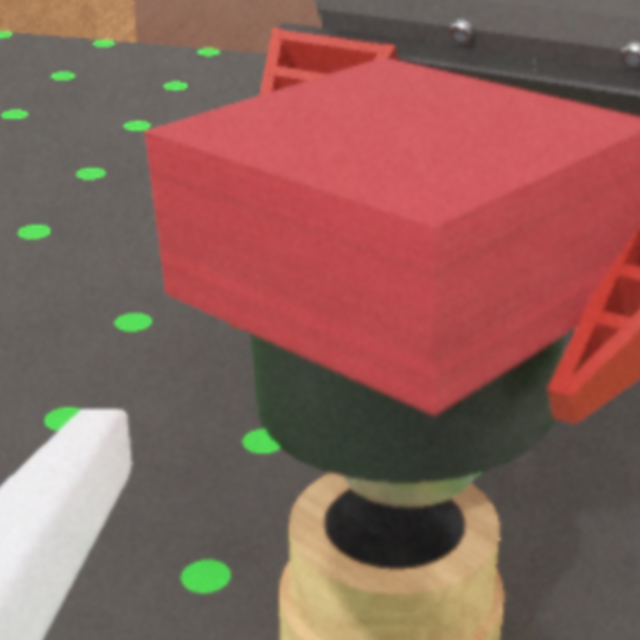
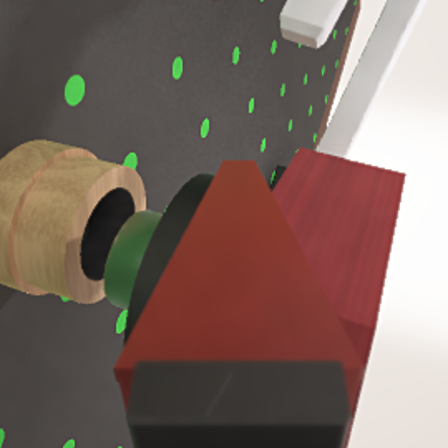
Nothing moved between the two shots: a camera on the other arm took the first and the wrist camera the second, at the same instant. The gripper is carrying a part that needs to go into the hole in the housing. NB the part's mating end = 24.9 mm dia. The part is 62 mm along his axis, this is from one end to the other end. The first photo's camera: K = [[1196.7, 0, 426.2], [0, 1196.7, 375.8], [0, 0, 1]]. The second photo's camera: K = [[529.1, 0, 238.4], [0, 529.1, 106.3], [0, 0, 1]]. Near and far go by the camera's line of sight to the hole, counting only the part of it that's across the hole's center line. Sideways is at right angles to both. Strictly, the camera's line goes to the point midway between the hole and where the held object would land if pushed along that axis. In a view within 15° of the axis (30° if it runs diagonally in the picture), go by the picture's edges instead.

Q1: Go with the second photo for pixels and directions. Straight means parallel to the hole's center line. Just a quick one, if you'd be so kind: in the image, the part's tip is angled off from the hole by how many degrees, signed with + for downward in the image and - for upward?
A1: -2.0°
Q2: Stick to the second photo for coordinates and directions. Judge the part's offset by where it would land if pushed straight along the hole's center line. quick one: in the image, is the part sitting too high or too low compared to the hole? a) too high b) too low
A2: b
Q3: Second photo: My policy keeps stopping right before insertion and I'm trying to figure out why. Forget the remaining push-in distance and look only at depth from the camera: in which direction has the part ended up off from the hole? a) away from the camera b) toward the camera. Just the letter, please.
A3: b
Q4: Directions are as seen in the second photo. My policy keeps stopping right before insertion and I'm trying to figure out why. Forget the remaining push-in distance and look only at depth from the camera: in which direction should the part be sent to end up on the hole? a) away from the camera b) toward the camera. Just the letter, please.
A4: a
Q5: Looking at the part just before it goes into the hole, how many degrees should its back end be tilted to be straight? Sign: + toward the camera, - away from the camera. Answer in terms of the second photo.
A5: +2.8°
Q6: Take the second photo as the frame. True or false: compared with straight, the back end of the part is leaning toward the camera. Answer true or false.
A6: false
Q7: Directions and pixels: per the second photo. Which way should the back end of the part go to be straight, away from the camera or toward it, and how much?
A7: Toward the camera, 2.8 degrees.
